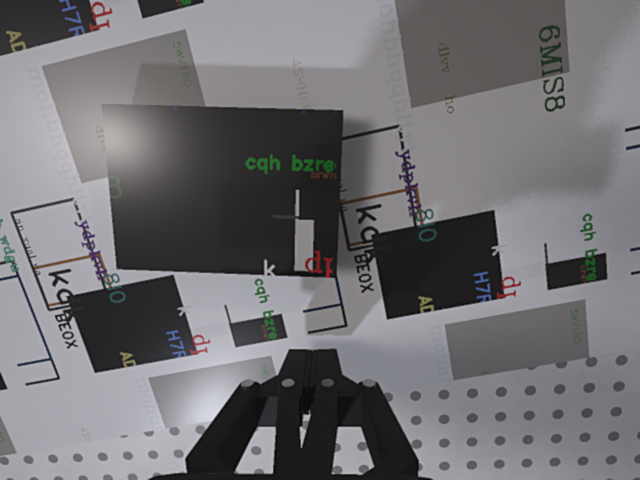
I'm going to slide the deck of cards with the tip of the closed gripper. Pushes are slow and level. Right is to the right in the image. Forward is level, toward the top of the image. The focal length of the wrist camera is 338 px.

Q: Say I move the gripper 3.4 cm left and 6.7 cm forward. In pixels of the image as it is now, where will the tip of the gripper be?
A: (231, 215)

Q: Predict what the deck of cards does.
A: It slides along with almost no turn.

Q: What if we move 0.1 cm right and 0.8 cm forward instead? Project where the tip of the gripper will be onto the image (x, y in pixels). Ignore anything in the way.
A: (314, 344)

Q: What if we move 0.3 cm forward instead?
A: (313, 354)
